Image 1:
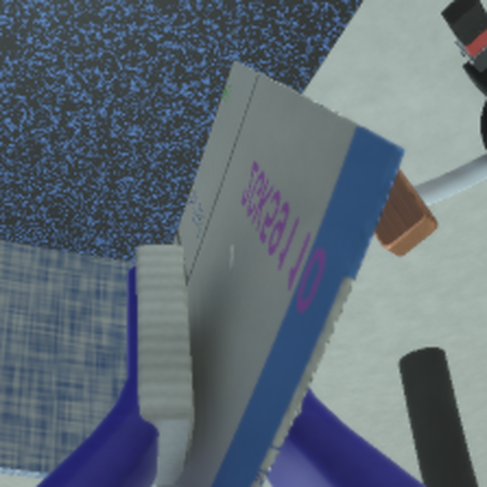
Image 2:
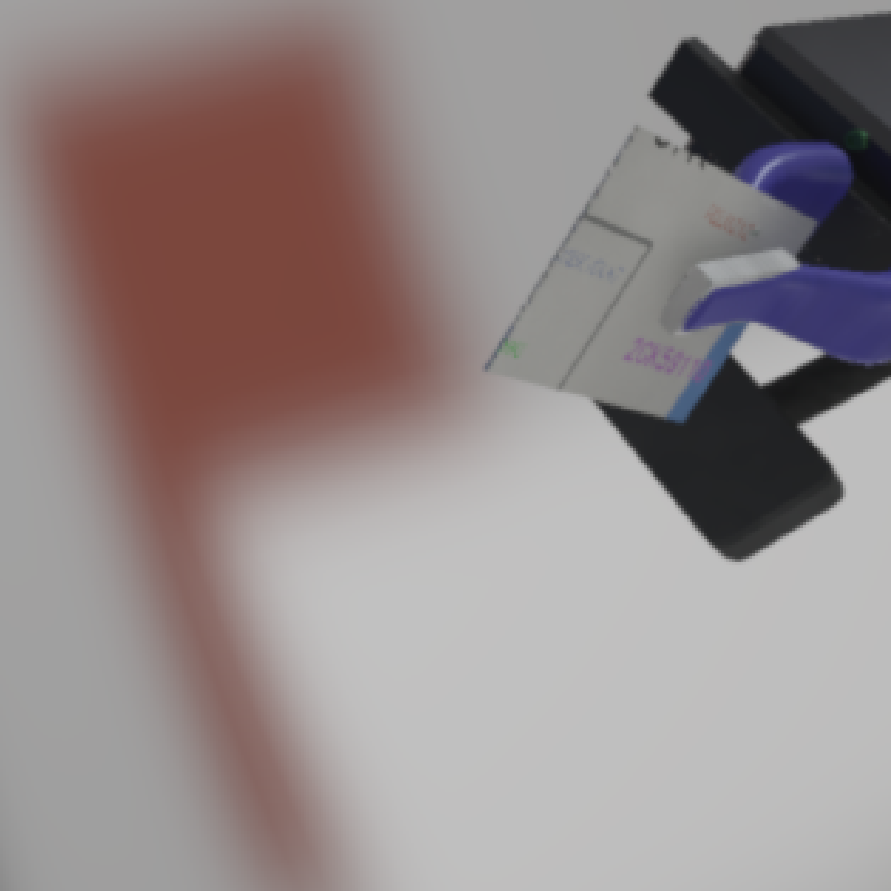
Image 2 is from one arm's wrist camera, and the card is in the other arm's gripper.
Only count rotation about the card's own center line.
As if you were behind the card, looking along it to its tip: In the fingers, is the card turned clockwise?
yes
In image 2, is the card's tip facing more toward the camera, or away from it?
toward
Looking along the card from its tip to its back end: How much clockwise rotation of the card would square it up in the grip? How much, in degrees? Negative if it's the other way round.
17
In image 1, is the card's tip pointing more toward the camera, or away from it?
away
